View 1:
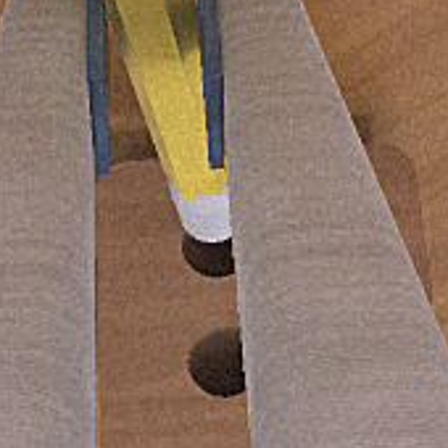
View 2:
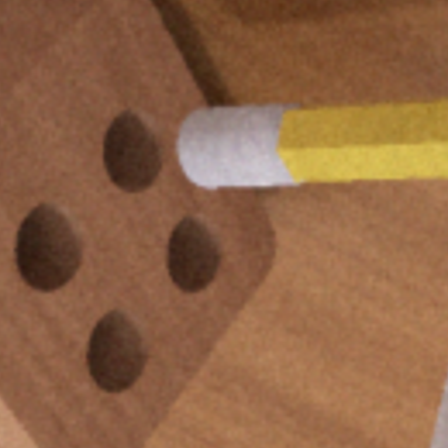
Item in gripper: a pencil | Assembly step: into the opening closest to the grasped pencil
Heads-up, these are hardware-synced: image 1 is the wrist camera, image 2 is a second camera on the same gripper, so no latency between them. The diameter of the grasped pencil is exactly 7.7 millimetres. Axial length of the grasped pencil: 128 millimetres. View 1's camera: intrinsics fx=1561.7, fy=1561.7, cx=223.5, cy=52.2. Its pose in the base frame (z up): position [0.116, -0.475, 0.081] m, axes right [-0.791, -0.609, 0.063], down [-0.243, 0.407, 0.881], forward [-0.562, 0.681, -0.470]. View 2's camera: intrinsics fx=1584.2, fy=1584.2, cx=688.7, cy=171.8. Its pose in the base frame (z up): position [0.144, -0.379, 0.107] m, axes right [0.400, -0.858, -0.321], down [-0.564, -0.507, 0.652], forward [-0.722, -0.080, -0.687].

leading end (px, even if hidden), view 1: (214, 212)
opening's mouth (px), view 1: (217, 243)
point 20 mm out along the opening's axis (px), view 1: (209, 174)
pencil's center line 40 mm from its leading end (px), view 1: (162, 44)
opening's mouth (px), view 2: (134, 150)
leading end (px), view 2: (199, 148)
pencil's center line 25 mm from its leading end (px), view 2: (409, 138)
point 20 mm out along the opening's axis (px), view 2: (299, 156)
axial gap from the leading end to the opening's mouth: 7.6 mm
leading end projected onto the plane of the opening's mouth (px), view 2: (138, 146)
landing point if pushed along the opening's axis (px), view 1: (217, 237)

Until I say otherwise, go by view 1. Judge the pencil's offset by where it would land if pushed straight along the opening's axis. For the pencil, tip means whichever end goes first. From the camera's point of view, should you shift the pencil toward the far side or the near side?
The near side

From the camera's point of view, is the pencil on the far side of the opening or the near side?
The far side

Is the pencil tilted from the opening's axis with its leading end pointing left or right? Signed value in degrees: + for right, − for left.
4

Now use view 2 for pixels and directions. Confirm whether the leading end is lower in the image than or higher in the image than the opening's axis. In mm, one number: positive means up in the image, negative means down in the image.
0.5

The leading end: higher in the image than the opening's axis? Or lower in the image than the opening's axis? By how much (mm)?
higher, 0.5 mm
